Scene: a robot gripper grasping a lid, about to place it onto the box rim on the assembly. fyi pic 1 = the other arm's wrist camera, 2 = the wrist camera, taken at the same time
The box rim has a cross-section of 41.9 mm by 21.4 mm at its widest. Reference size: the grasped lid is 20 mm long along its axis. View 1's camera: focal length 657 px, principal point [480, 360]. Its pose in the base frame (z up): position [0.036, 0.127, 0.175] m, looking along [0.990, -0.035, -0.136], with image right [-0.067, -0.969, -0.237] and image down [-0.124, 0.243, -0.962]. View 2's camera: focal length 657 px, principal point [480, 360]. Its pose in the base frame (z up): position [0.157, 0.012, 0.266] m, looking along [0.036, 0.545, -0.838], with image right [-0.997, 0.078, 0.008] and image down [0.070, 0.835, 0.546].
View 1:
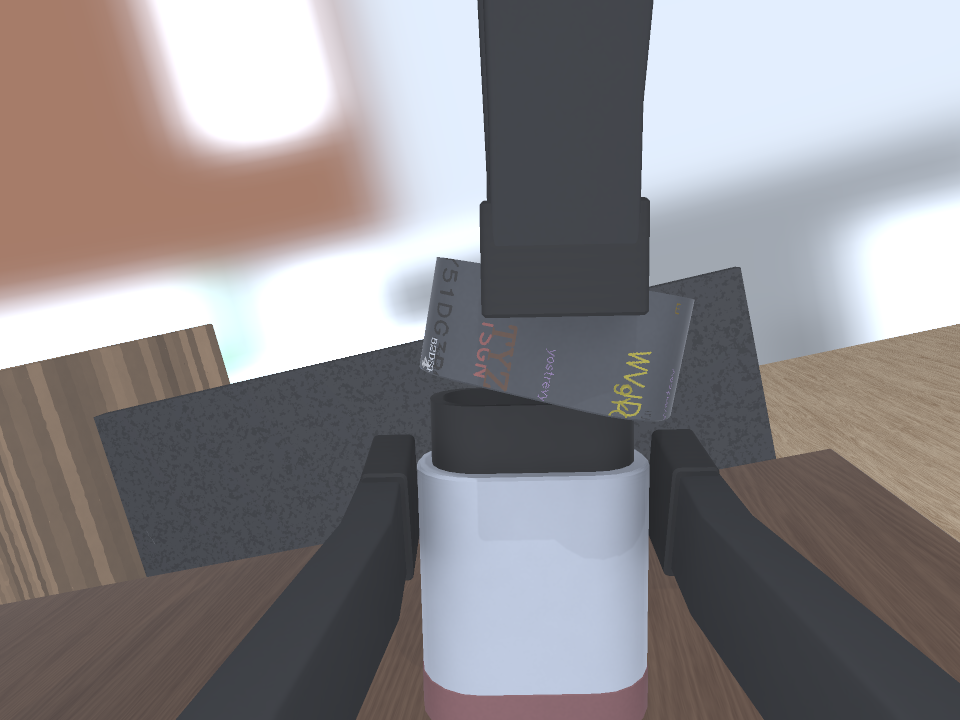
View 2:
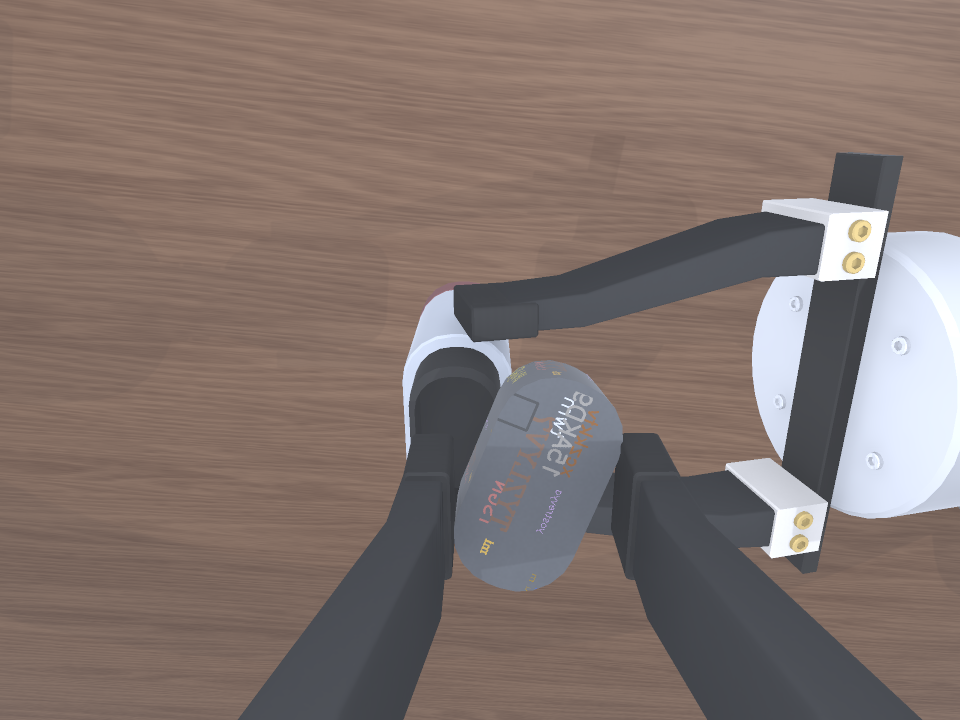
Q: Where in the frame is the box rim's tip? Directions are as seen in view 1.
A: [531, 395]
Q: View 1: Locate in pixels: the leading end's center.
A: [540, 389]
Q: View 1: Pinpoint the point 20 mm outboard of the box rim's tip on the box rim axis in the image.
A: [530, 298]
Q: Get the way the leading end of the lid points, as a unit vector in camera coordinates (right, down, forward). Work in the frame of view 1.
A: [-0.17, 0.98, 0.12]
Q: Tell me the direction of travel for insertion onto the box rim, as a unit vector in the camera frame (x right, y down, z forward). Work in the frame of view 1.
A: [0.02, 0.99, 0.13]
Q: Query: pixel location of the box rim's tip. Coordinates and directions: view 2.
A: [455, 448]
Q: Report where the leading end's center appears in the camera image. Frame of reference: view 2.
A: [530, 455]
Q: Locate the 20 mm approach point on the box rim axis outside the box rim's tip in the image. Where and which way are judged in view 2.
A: [451, 494]
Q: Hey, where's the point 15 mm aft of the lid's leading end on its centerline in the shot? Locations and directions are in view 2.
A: [535, 478]
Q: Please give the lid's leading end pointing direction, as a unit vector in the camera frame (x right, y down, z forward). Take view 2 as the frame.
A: [0.01, -0.17, 0.99]
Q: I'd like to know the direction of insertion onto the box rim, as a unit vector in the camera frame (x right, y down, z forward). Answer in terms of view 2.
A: [0.01, -0.35, 0.94]
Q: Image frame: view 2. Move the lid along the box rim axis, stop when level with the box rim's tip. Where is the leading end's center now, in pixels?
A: [529, 447]
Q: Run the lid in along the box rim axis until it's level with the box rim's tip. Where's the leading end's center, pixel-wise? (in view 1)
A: [540, 412]
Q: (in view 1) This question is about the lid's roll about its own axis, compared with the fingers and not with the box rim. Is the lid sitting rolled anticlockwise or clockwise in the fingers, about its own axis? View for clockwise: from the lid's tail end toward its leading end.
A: clockwise
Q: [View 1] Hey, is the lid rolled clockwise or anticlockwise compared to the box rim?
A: clockwise
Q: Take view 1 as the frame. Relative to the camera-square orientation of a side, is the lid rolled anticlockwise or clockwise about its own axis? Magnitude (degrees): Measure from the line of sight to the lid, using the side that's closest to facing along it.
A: 16° clockwise
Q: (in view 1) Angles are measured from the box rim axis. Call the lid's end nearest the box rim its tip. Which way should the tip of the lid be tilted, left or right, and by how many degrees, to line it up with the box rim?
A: Right, 11 degrees
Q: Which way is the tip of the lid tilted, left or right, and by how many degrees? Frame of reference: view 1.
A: Left, 11 degrees
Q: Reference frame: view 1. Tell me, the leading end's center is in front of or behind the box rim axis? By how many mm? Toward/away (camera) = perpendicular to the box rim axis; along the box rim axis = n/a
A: 17.3 mm in front
